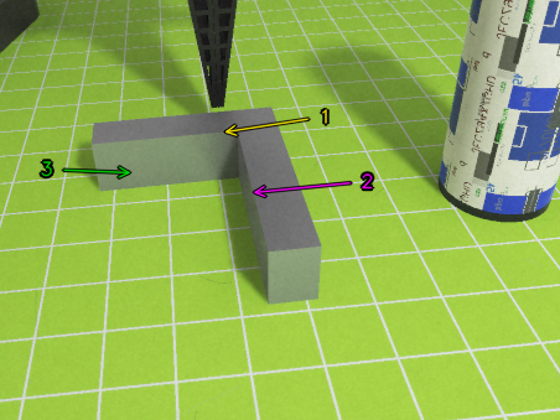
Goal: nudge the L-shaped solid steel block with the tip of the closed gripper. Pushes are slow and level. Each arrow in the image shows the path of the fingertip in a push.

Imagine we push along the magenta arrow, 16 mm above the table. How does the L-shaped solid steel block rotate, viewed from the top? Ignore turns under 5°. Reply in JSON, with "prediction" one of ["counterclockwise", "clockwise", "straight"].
{"prediction": "clockwise"}

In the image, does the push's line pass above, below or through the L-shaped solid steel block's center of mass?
Below it

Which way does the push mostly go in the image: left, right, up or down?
left

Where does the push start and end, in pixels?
From (350, 182) to (255, 192)
